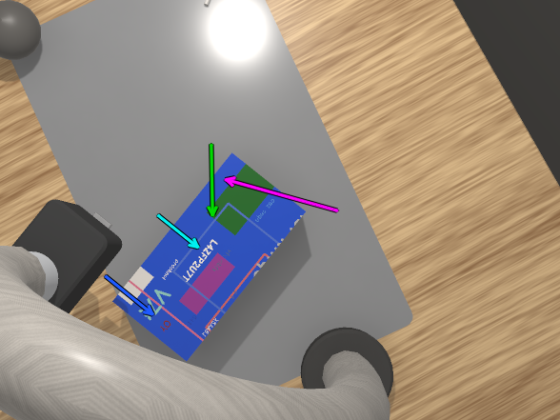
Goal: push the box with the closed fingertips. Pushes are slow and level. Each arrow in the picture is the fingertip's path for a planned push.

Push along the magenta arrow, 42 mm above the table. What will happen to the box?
It slides, and turns counterclockwise by about 25° (seen from above).
